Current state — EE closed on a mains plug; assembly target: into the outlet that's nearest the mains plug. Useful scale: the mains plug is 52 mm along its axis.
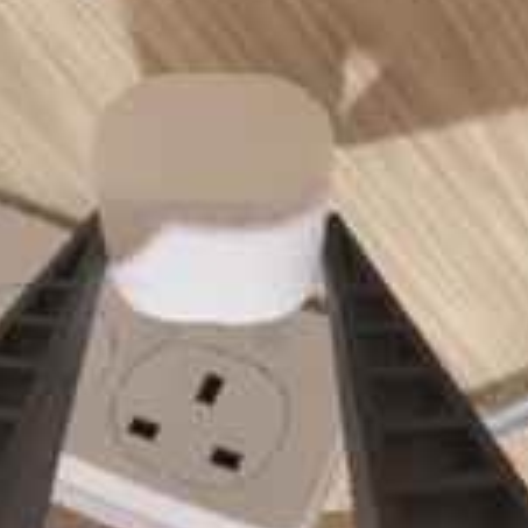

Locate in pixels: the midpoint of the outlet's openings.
[199, 412]
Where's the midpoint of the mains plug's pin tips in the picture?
[218, 301]
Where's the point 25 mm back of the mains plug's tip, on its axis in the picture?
[215, 231]
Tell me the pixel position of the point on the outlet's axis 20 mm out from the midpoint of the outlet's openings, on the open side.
[195, 378]
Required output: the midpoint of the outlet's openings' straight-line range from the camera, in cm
20.9 cm
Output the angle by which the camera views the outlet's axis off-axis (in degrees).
24.2
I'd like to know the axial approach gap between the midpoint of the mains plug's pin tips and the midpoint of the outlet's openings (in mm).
45
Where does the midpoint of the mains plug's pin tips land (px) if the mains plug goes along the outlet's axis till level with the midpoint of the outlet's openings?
[221, 391]
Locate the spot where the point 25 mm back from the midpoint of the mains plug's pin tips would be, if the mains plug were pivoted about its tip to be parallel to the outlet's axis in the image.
[215, 231]
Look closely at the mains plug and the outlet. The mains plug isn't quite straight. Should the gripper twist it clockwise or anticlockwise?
clockwise
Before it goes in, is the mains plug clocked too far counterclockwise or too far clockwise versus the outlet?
counterclockwise
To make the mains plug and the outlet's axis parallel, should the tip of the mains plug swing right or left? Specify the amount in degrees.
0.1° left
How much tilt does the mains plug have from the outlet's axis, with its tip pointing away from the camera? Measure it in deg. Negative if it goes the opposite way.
0.0
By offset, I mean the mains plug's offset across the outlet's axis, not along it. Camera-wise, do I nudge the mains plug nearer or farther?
nearer
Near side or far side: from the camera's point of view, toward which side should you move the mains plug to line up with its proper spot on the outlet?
Near side
